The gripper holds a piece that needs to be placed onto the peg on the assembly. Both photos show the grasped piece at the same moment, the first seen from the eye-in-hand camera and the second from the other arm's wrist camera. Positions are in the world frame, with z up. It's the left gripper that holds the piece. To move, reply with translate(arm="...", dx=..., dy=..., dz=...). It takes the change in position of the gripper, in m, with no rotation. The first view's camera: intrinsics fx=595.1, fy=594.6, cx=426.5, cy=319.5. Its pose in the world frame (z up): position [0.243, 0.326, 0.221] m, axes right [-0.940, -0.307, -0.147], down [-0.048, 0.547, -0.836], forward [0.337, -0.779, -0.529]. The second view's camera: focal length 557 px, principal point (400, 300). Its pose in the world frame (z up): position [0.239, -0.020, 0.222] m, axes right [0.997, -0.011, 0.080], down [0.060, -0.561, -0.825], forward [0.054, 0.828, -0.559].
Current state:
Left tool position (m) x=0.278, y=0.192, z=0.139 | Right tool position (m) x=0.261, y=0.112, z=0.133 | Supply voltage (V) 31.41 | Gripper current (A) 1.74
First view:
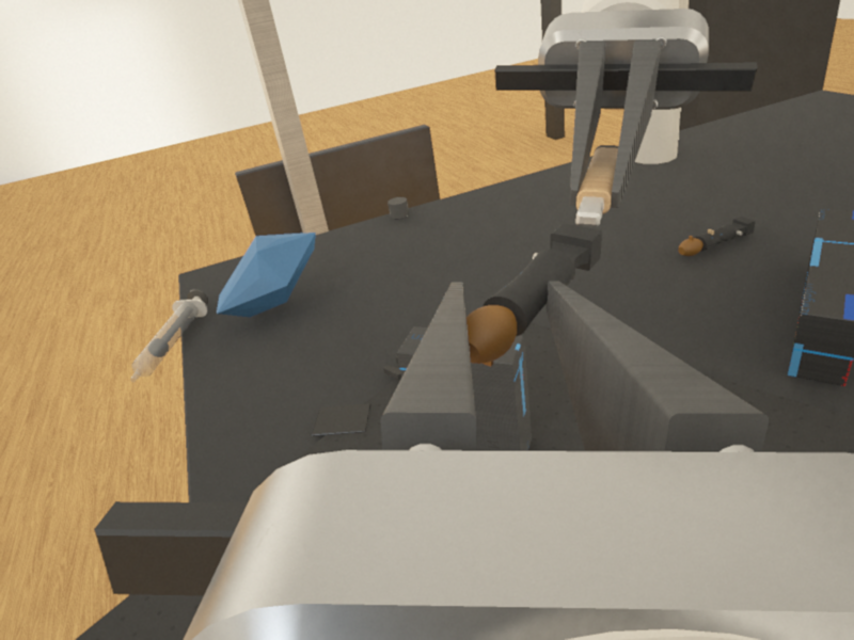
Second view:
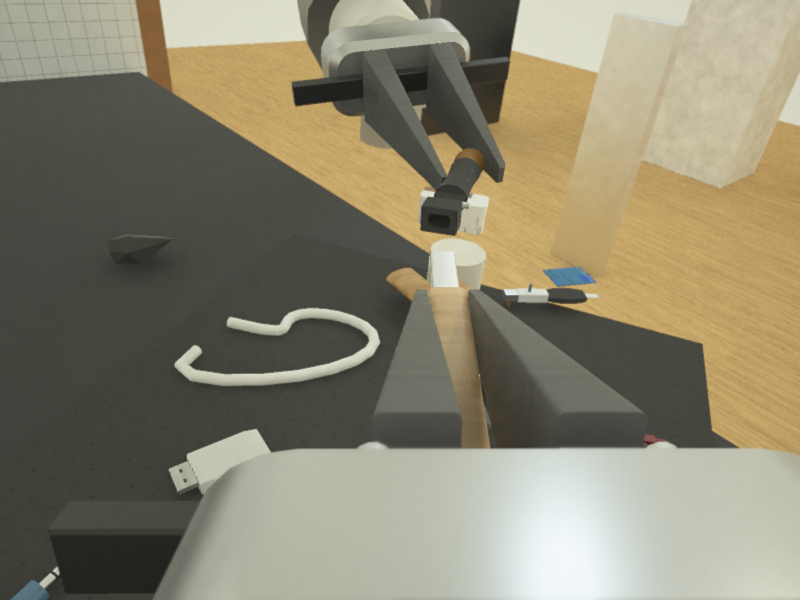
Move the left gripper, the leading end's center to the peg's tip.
translate(arm="left", dx=0.000, dy=-0.020, dz=-0.002)
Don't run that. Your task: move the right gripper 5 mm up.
translate(arm="right", dx=0.000, dy=0.000, dz=0.005)
